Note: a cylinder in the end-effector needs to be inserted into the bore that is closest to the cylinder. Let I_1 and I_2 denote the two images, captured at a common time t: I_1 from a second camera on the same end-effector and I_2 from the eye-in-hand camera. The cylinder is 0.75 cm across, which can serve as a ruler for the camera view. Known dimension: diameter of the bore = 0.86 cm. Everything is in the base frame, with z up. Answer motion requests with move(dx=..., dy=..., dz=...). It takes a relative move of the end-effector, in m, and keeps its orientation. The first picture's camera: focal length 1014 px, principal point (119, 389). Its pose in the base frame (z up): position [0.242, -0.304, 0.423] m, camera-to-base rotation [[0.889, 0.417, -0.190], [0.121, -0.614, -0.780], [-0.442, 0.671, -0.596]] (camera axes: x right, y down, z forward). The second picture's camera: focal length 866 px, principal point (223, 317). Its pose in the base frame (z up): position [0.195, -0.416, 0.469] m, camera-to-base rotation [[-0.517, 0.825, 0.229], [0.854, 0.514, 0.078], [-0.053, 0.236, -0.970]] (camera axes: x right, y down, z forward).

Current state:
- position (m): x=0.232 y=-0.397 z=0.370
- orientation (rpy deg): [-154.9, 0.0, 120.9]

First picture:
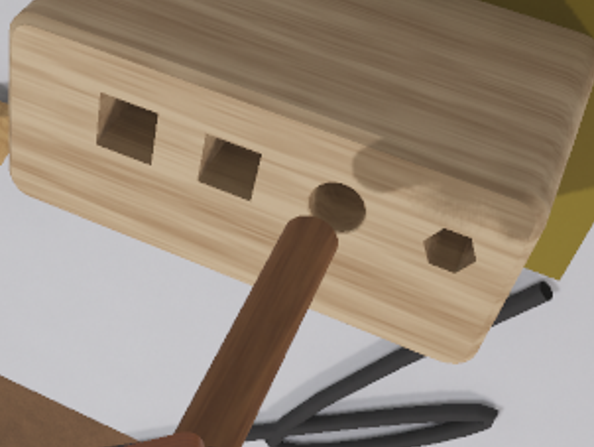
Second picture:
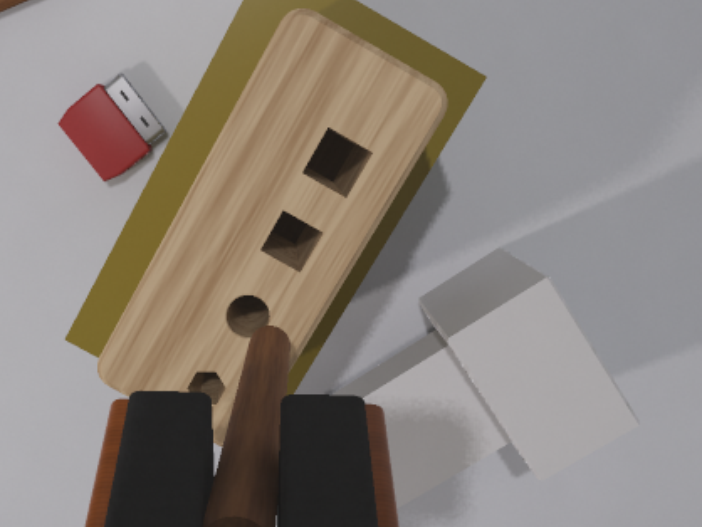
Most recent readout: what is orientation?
[-154.9, 0.0, 120.9]

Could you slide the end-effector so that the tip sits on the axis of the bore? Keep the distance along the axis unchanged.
move(dx=0.000, dy=-0.005, dz=0.000)
